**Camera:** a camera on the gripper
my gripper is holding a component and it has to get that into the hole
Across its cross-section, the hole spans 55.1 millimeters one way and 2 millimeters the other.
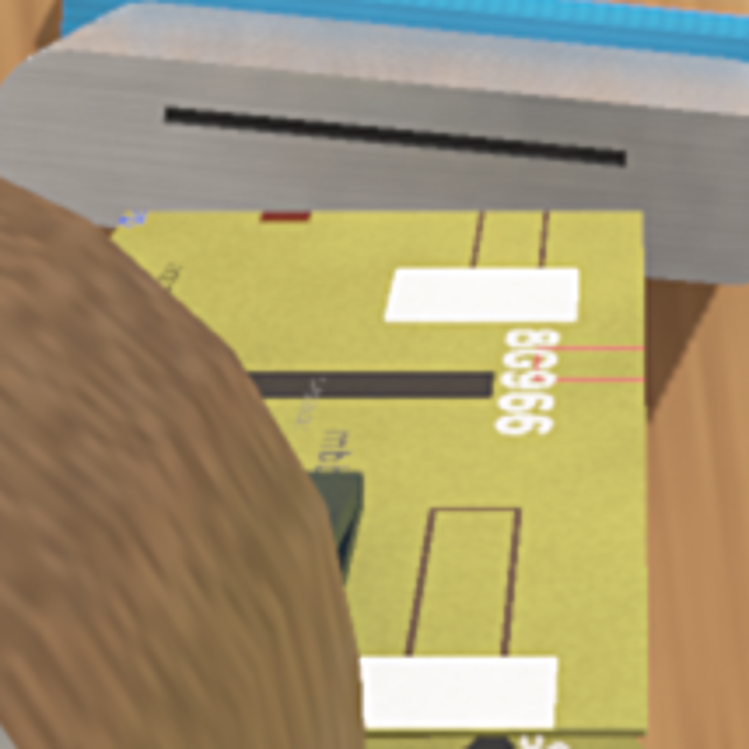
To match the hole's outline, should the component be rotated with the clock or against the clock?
with

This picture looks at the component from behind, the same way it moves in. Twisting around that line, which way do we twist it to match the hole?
Clockwise.

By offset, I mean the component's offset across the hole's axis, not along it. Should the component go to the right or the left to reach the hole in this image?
The left

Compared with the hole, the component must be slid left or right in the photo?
Left

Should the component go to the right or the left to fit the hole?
It should go to the left.

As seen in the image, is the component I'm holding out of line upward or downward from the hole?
downward

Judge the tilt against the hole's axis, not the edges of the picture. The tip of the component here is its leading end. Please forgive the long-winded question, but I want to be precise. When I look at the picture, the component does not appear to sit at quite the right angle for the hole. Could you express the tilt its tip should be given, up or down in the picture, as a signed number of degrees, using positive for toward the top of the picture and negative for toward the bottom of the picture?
-10°

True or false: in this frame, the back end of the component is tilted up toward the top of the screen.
False

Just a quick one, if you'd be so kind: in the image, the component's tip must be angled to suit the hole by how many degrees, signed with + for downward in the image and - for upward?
+10°
